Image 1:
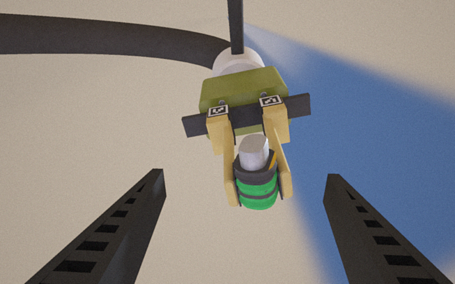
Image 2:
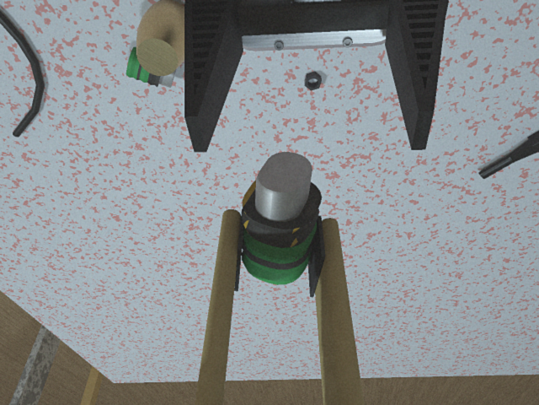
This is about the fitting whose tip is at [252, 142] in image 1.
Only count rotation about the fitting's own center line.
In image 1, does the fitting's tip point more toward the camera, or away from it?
toward

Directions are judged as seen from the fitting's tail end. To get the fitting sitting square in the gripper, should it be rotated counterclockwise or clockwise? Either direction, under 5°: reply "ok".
clockwise
